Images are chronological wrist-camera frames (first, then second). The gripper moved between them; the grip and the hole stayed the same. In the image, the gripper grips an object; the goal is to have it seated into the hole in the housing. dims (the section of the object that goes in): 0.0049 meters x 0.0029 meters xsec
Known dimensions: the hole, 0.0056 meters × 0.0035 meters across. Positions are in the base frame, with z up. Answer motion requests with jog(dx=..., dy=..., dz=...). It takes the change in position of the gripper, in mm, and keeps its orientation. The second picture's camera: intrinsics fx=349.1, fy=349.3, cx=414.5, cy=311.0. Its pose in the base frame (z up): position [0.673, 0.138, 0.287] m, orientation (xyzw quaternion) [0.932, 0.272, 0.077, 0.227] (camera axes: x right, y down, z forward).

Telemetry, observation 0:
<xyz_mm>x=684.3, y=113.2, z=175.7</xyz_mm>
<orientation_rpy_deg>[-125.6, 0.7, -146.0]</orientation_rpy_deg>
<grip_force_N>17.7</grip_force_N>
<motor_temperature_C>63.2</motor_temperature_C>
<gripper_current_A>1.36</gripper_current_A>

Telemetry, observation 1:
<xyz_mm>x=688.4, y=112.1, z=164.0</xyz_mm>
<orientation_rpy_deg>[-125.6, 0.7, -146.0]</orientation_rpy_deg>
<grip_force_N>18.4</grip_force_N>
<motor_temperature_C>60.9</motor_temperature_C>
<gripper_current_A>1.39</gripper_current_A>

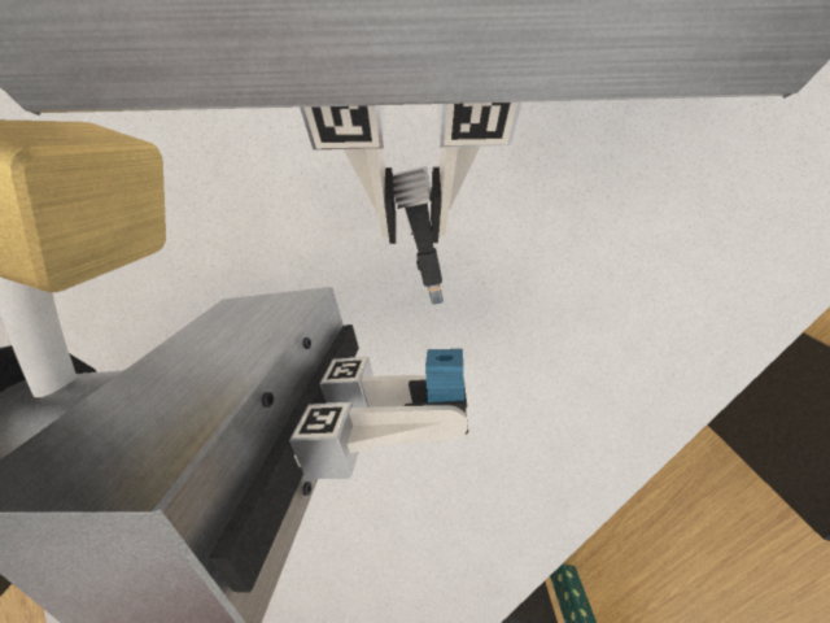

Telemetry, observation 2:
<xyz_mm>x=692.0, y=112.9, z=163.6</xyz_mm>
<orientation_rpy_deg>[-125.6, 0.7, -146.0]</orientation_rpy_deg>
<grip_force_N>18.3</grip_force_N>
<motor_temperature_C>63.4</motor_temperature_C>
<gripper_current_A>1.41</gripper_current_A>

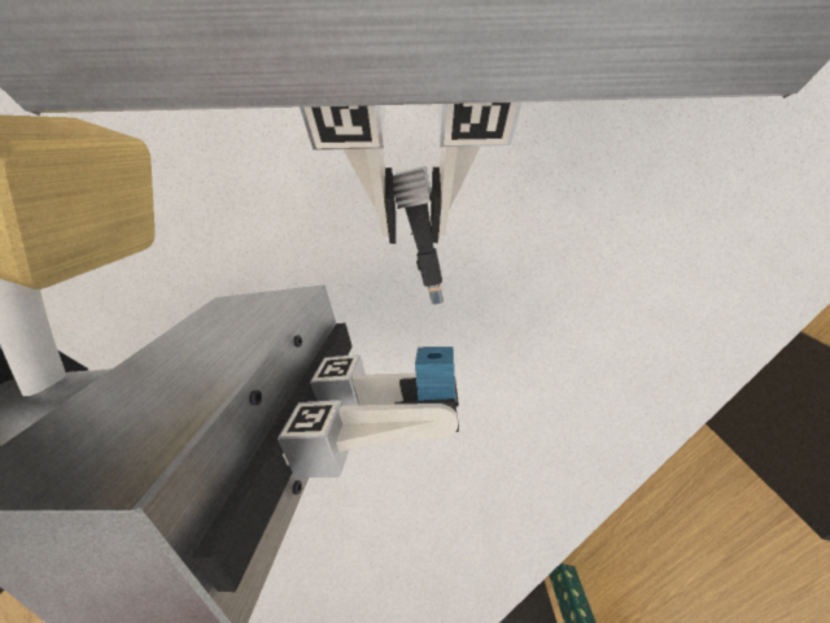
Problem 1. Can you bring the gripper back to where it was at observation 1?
jog(dx=-3.6, dy=-0.8, dz=0.4)
